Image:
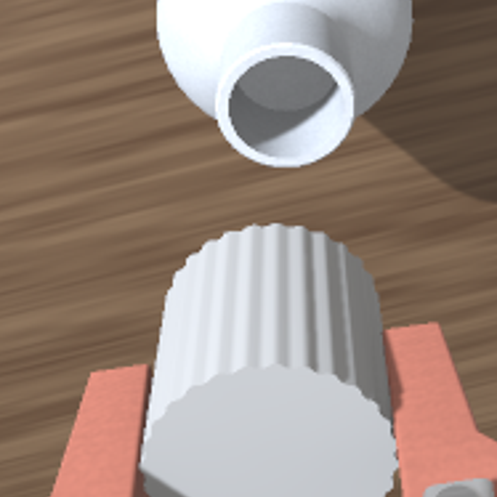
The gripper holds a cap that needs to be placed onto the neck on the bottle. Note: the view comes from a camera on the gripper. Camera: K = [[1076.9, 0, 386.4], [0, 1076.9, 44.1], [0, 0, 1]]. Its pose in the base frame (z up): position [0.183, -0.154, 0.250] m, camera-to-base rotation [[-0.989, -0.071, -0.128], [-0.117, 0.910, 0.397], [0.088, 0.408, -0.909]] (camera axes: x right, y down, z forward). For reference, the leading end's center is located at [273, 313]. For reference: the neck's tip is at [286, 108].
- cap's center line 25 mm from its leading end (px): [271, 459]
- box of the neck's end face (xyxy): [218, 46, 353, 166]
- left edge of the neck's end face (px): [218, 108]
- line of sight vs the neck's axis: 27°
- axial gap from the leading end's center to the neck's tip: 42.5 mm
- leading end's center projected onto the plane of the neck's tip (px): [275, 151]
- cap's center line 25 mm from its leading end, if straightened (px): [271, 459]
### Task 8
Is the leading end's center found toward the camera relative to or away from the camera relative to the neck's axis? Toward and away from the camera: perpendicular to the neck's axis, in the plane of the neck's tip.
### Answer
away
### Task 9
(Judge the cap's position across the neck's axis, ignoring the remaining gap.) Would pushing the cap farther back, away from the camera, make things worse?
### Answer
Yes
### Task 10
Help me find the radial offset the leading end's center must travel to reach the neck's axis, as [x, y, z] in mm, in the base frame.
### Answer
[-1.2, -8.2, 0.0]
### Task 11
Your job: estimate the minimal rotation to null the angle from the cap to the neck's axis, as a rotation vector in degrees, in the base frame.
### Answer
[0, 0, 0]
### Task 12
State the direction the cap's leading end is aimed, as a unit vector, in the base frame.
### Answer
[0.00, 0.00, -1.00]
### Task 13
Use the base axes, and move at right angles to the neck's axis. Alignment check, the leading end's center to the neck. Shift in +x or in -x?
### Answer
-x
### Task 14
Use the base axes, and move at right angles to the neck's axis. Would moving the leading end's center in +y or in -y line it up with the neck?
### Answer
-y
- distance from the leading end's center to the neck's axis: 8.3 mm
